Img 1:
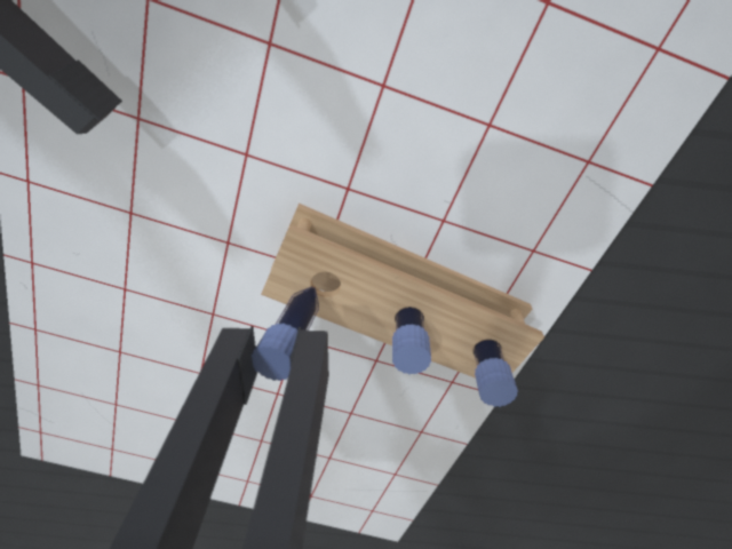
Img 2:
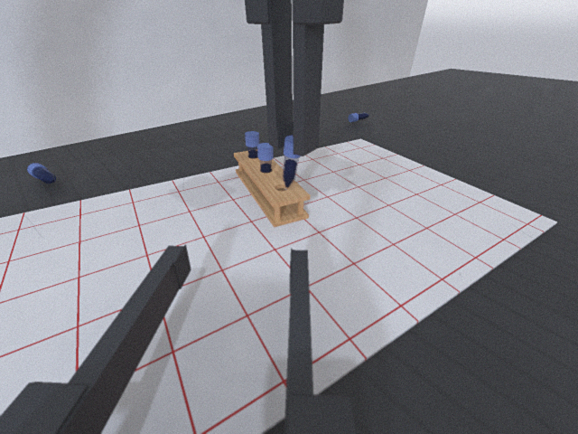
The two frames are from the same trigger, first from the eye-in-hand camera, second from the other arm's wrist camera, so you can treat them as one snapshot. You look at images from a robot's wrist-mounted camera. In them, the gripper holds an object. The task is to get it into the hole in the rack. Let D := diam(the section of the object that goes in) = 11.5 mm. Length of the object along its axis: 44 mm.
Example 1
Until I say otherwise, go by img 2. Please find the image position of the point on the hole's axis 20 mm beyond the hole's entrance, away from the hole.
(281, 166)
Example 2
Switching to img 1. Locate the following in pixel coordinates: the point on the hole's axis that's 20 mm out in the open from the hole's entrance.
(319, 315)
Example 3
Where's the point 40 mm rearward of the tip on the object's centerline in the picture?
(276, 356)
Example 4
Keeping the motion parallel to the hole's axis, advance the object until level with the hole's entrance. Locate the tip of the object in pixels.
(313, 287)
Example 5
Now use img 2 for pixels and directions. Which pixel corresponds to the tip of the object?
(287, 187)
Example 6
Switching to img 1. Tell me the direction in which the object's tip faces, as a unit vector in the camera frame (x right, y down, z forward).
[0.20, -0.51, 0.83]
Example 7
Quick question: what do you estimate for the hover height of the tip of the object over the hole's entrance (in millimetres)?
2 mm
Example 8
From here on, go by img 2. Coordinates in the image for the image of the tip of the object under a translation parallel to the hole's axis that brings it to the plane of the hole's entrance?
(287, 188)
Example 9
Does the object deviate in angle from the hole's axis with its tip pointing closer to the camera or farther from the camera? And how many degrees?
farther, 7°
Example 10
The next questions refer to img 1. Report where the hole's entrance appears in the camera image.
(325, 284)
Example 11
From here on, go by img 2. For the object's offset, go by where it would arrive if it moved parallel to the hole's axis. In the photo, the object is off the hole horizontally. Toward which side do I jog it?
The left side
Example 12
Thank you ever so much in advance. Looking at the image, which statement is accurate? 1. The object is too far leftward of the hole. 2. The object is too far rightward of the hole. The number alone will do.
2
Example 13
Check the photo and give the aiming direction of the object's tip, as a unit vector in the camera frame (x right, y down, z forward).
[-0.13, 0.74, 0.66]
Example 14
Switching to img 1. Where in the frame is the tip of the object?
(312, 289)
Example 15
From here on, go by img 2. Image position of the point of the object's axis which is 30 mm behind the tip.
(292, 156)
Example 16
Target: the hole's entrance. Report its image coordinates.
(281, 187)
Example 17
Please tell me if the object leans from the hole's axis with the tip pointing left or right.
left
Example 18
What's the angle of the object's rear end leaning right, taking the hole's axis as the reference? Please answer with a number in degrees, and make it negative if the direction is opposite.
6
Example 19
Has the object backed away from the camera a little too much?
No
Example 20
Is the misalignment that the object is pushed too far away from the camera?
No
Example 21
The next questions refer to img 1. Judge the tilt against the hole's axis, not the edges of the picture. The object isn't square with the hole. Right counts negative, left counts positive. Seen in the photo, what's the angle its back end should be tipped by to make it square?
-9°
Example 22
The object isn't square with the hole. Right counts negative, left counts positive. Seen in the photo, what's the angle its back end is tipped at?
9°
